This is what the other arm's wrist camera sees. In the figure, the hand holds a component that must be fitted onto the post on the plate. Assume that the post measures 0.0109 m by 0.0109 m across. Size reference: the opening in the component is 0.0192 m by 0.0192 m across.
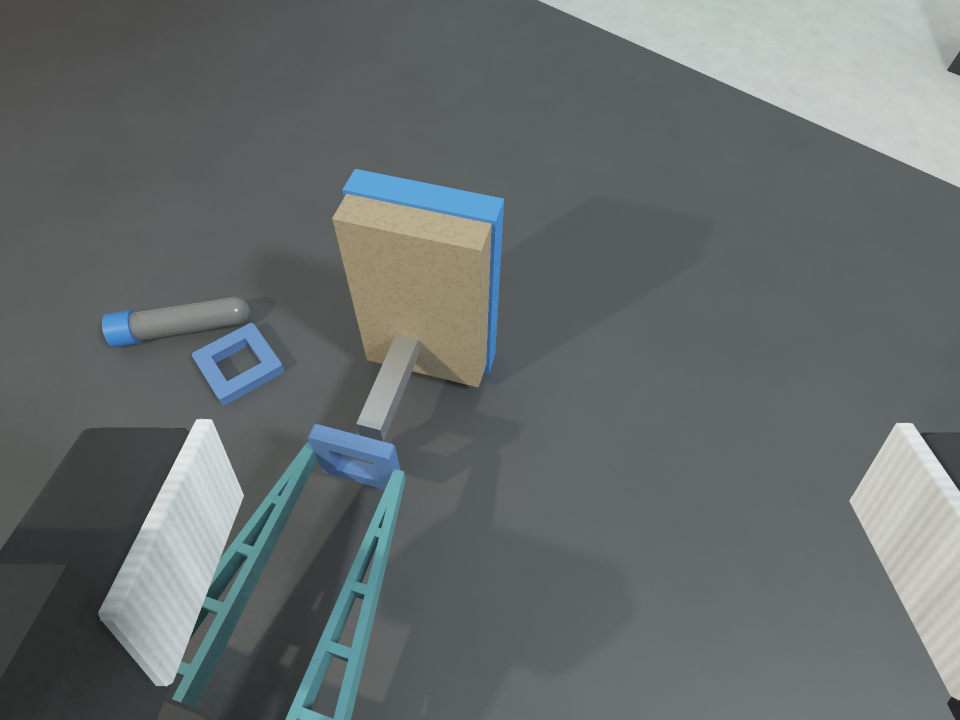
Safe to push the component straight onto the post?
Yes. It's lined up and straight, so push it straight on.
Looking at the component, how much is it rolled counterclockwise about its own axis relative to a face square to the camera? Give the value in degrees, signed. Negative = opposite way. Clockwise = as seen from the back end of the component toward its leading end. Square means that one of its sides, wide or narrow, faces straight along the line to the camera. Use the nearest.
18
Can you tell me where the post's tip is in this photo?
(370, 432)
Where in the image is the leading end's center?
(360, 452)
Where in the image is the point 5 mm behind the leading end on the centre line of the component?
(355, 462)
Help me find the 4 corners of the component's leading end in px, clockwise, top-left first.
(313, 422), (395, 444), (402, 479), (329, 459)
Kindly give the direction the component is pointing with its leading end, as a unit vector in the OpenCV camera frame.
[0.27, -0.80, 0.54]
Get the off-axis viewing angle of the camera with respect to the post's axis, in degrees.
67
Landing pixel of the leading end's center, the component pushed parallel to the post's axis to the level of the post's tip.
(369, 430)
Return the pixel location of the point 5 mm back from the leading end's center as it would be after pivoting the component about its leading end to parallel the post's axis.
(355, 462)
